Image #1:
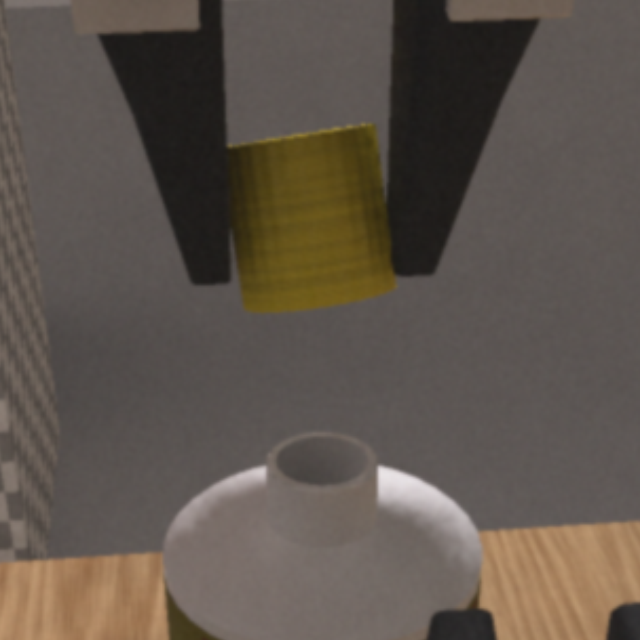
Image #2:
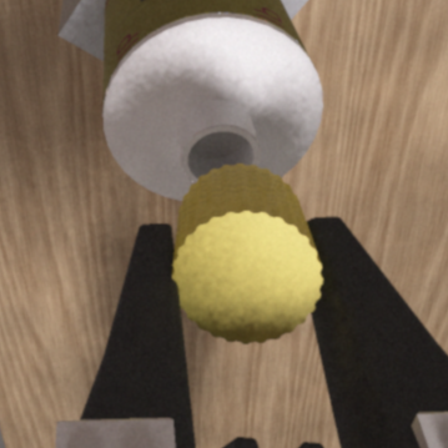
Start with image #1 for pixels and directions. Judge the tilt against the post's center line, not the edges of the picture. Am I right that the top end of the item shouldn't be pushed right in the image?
No
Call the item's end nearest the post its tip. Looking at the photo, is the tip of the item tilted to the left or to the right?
To the right.
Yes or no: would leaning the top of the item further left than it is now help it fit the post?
no
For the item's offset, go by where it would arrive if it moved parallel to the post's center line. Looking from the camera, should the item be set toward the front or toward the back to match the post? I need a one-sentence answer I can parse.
It should be set toward the front.
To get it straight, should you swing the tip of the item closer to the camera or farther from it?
farther
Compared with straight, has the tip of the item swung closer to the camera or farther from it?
closer
